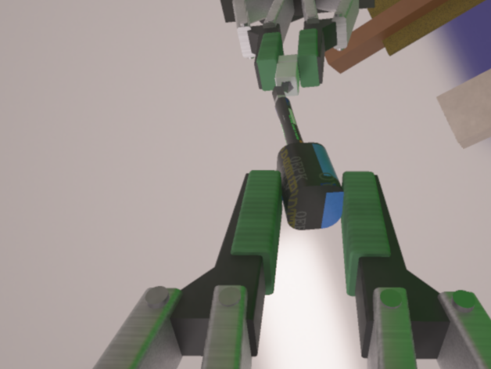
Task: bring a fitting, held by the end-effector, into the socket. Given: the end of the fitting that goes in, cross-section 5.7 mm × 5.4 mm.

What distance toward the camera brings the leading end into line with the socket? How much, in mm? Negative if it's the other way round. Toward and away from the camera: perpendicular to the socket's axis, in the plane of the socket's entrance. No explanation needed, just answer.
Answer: +0.7
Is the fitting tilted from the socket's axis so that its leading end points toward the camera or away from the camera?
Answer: Away
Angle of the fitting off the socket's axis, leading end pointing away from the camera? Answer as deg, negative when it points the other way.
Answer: +4
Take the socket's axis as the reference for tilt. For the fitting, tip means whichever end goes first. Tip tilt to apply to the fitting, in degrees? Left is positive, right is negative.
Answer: -12°
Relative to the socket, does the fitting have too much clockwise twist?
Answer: Yes.
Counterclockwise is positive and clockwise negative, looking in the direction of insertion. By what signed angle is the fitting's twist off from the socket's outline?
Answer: -12°
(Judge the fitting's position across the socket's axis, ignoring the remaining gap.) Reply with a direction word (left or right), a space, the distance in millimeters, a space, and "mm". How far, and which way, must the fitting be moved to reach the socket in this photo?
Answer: right 3.8 mm
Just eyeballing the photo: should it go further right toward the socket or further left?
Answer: It should go further right.
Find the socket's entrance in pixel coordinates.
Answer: (286, 86)
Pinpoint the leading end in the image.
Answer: (278, 90)
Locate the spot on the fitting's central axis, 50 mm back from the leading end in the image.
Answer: (298, 153)
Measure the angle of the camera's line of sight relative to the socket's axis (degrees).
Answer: 28°
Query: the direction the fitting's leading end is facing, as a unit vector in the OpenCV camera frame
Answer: [-0.21, -0.60, 0.77]
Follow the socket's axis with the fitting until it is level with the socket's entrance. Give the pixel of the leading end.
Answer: (278, 87)
